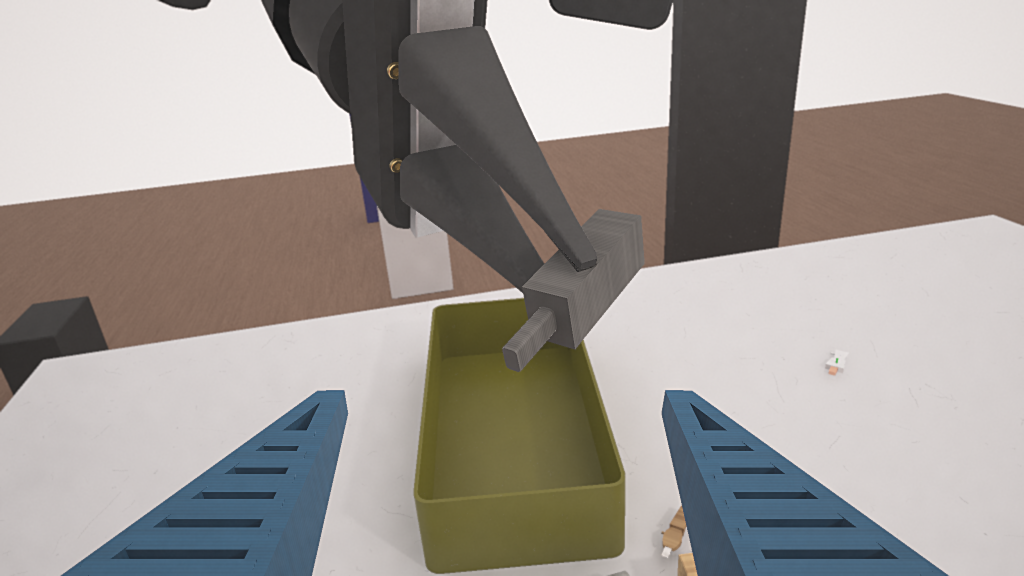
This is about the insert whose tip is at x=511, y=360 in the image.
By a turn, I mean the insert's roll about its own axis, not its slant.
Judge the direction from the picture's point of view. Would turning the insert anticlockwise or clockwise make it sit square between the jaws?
Clockwise
